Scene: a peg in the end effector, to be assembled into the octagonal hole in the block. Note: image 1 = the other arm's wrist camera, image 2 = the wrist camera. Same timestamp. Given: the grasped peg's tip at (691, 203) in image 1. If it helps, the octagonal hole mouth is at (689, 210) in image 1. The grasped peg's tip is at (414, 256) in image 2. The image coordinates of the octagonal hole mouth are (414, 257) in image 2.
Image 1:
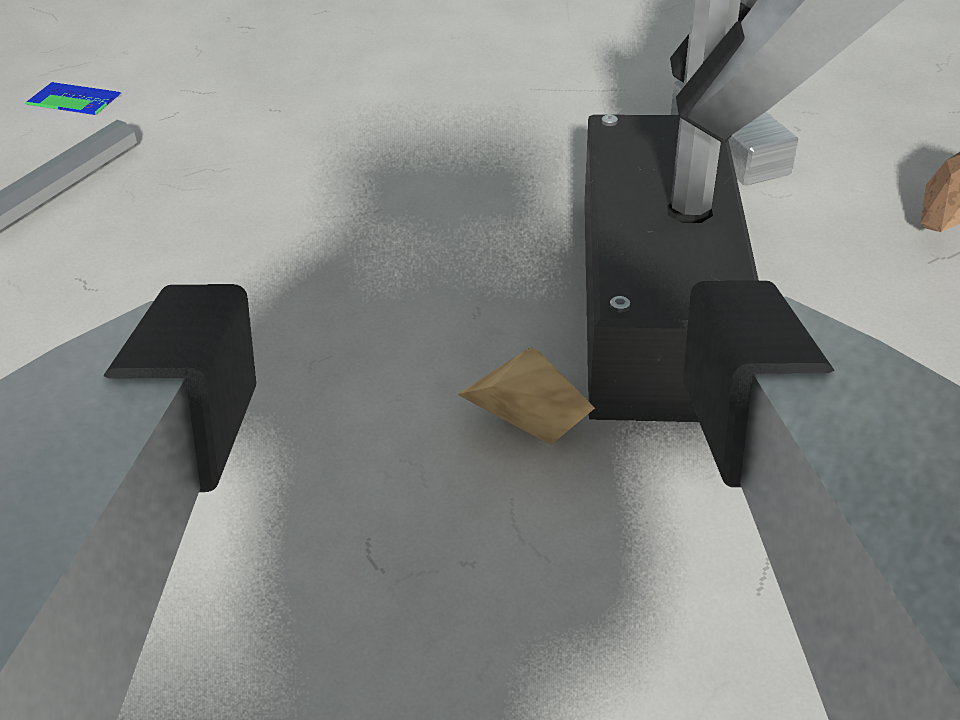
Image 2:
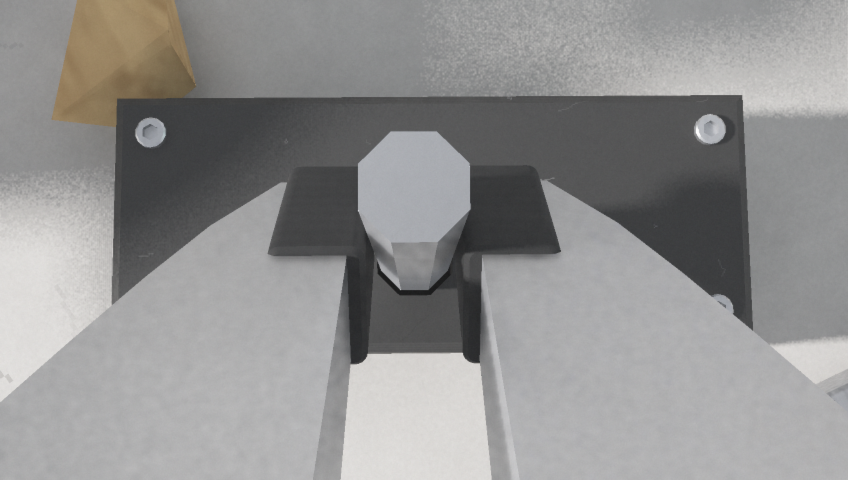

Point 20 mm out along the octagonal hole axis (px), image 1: (698, 136)
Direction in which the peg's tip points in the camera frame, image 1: [0.02, 0.75, 0.66]
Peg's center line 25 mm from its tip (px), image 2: (414, 235)
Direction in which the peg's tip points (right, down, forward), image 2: [-0.01, 0.11, 0.99]
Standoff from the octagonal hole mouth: 1.9 mm
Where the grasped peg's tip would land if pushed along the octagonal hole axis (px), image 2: (414, 258)
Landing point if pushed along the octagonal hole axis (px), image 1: (690, 210)
